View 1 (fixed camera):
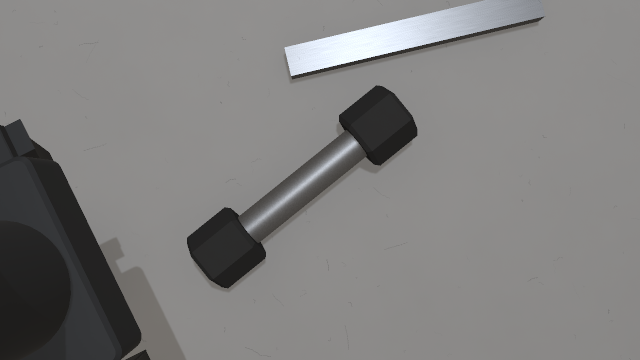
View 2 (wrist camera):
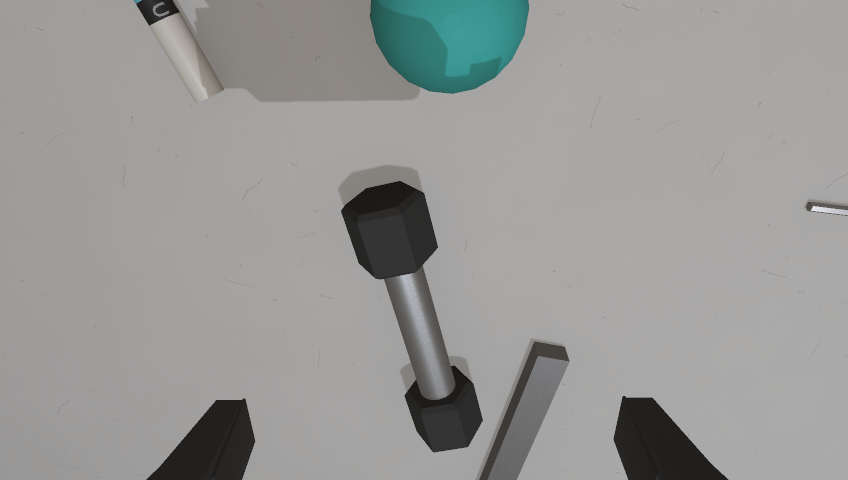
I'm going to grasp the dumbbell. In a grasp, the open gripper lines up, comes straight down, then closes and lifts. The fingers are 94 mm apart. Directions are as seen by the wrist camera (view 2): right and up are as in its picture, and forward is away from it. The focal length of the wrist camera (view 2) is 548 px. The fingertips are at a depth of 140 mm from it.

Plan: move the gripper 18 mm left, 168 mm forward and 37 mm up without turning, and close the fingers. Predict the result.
It slips out of the fingers as they lift.
